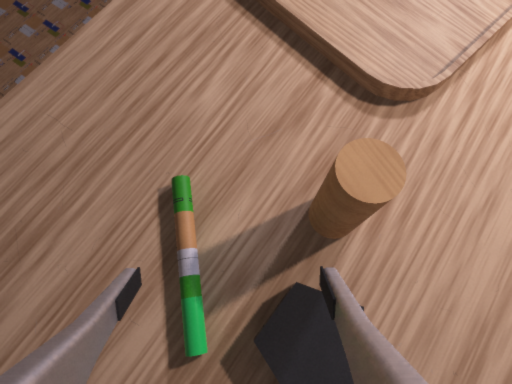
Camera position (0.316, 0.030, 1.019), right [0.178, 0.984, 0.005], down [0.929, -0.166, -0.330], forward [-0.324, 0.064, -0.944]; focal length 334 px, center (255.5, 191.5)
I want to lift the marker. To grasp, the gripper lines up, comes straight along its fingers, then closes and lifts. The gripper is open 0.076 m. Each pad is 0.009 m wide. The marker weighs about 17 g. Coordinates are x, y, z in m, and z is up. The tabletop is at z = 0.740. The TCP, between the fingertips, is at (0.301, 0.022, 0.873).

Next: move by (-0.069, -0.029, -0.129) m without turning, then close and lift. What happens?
It's held firmly, and lifts cleanly.

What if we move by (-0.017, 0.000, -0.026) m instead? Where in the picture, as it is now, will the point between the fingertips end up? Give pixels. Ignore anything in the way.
(228, 247)

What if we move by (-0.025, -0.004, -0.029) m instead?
(219, 234)
